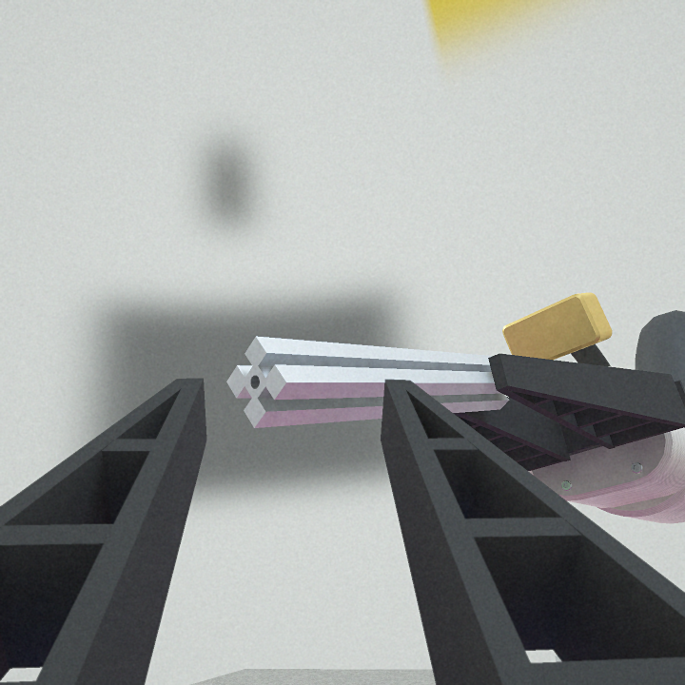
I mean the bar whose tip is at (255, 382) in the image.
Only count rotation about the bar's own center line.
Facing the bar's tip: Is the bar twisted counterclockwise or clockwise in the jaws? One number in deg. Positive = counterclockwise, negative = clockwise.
+24
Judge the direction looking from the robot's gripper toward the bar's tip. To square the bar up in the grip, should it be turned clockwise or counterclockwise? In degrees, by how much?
24° counterclockwise
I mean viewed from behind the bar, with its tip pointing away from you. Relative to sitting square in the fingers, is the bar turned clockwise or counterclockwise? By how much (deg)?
24° clockwise
